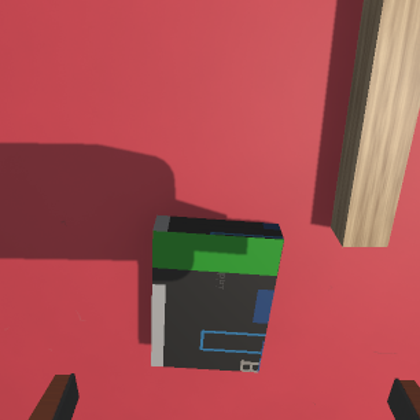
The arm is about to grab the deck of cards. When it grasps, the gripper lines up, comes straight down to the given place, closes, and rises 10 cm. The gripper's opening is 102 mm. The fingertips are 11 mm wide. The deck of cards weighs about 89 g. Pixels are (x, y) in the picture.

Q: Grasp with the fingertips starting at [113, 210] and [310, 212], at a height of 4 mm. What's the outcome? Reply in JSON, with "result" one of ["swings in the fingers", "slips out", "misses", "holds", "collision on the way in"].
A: {"result": "slips out"}
